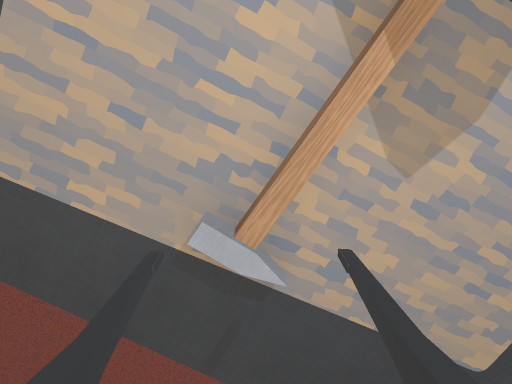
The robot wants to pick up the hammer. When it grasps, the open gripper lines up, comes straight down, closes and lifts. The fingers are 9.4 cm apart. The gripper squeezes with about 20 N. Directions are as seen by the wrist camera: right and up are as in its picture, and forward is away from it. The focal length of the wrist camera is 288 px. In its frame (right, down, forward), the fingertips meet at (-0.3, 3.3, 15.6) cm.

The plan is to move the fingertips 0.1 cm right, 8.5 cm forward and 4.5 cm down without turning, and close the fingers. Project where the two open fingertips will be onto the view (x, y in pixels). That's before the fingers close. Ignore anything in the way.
(197, 286) and (309, 285)

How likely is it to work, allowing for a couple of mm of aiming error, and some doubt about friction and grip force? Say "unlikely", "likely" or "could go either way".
unlikely

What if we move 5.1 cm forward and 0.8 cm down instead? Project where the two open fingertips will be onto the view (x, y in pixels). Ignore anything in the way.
(186, 249) and (317, 248)
